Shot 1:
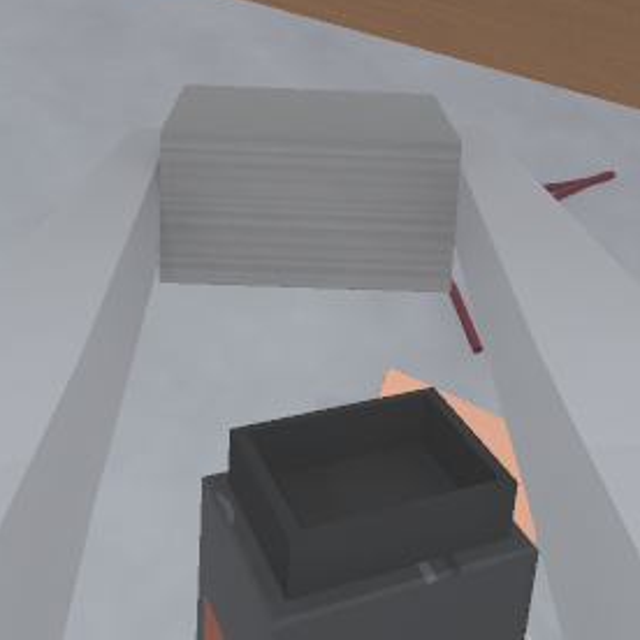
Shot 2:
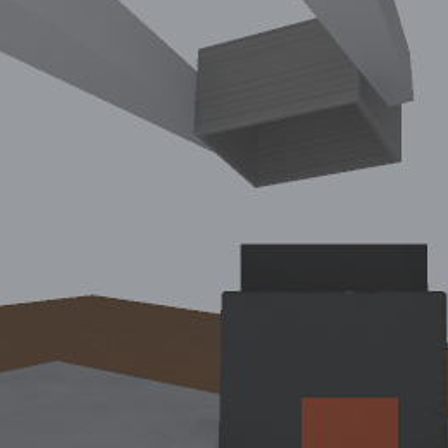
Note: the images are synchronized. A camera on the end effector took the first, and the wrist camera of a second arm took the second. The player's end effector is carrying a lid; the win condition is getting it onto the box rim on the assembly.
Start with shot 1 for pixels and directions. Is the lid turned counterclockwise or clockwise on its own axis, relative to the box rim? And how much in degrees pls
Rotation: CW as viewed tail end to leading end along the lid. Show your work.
Across its leading end, its midline runs from [171, 244] to [436, 254]
Matched to the box rim, that would run from [176, 264] to [420, 235]
So it's rolled about 23° clockwise
Final answer: clockwise, 23°
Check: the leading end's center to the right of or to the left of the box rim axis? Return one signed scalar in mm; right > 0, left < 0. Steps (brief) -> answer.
Leading end at [304, 249], box rim at [370, 455]
Gap along the axis ≈ 27.8 mm
Pushed straight on, it lands at [293, 417]
Its miss has a component of 80.1 px left
Scale that way ≈ 6.87 px/mm
Offset = 80.1 / 6.87 = 11.7 mm
Final answer: -11.7
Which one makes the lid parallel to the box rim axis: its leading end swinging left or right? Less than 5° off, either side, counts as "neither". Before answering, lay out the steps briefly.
Leading end at [304, 249]
20 mm back along its center line: [310, 111]
If it were straight, that would be at [313, 115]
The difference has a component of 3.9 px left
At about 7.38 px/mm, that's 3.9 / 7.38 = 0.5 mm
Its tail end leans asin(0.5 / 20) = 1° that way, so its leading end points right
Final answer: neither
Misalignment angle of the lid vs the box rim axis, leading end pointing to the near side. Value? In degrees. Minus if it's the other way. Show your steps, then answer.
If it were straight, the lid would be seen about 63° from end-on
It's seen about 69° from end-on
Its tail end leans 69 - 63 = 6° to the far side, so its leading end points to the near side
Final answer: +6
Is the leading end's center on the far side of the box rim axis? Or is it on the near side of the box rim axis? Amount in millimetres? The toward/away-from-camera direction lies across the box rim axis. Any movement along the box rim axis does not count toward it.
far side, 6.9 mm
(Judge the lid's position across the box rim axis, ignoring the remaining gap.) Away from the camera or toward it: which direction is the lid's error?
Away from the camera.
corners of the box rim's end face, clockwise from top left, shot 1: [229, 428], [433, 386], [518, 482], [290, 541]
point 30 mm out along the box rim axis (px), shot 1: [388, 265]
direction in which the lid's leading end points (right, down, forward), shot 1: [-0.04, 0.97, 0.22]
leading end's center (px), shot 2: [300, 149]
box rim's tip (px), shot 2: [334, 260]
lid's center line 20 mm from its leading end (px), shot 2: [303, 66]
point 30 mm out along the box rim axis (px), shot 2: [334, 115]
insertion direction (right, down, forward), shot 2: [0.00, 0.99, -0.10]
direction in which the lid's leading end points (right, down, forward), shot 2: [-0.02, 0.98, -0.19]
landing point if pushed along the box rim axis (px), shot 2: [300, 274]
